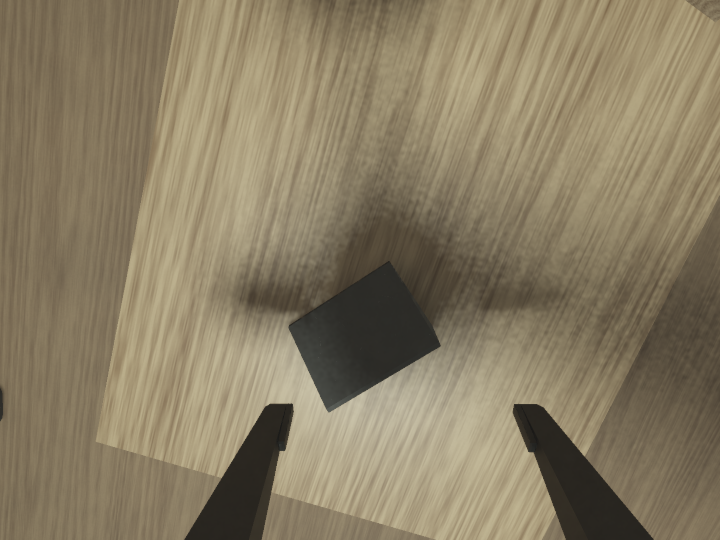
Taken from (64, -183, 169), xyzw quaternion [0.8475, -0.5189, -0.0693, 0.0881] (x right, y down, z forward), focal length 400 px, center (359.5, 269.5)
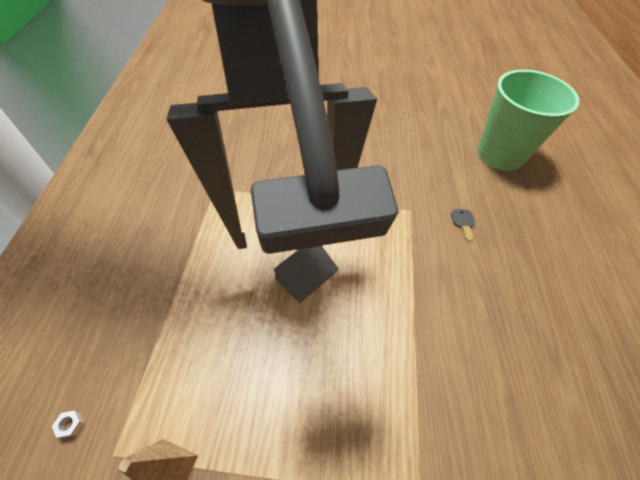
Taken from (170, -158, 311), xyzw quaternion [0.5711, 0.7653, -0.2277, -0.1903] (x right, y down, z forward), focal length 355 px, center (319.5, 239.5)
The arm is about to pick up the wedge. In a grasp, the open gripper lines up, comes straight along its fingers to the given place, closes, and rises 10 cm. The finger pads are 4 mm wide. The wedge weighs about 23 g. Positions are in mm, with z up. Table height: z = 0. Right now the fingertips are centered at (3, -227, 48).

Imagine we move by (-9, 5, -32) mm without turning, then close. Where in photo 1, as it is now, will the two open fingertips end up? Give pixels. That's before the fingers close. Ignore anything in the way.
(287, 377) and (462, 377)

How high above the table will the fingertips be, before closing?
16 mm

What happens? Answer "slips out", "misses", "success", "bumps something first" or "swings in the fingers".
slips out
